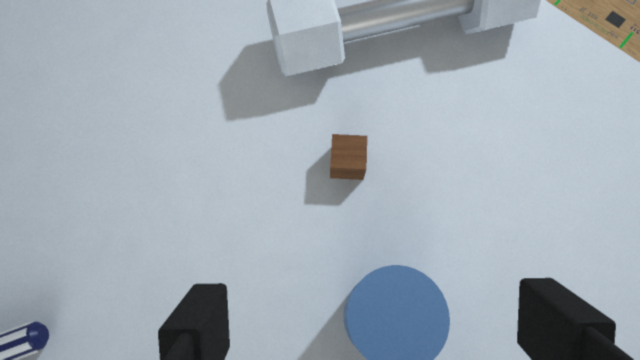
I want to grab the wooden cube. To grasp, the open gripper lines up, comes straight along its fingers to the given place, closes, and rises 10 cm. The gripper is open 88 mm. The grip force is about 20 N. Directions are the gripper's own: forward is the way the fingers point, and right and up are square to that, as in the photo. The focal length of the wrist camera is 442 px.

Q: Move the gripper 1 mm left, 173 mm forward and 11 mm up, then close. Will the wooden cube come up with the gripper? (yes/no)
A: no

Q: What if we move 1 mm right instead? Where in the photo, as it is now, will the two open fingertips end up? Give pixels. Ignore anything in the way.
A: (230, 316) and (519, 311)

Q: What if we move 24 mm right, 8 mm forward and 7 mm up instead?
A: (308, 282) and (584, 277)

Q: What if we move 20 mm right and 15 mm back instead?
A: (292, 339) and (616, 334)
